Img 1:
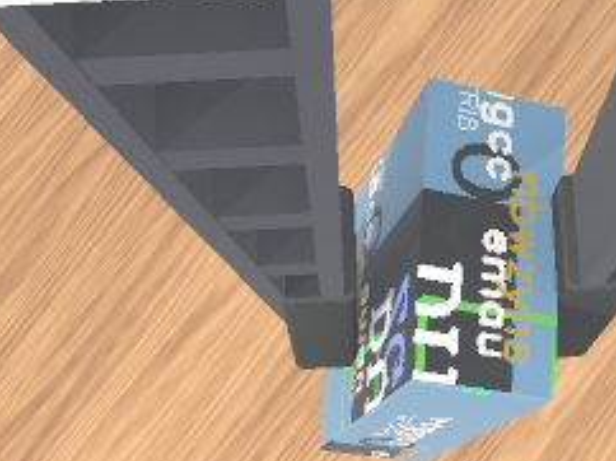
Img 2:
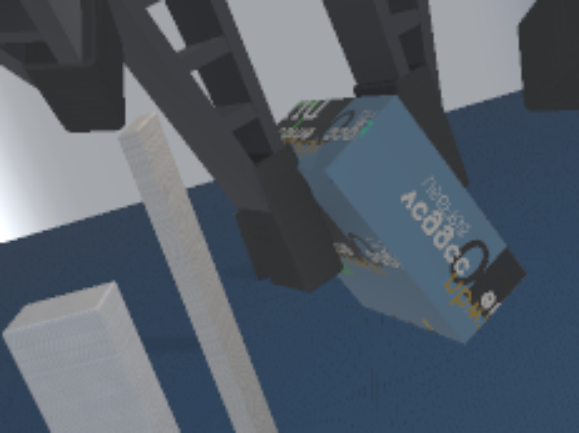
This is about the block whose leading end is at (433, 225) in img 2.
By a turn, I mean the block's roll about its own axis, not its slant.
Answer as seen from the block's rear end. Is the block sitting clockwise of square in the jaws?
yes

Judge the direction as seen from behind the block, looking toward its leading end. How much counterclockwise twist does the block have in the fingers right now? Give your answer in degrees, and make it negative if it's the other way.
-16

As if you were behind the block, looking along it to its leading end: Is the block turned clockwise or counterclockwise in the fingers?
clockwise
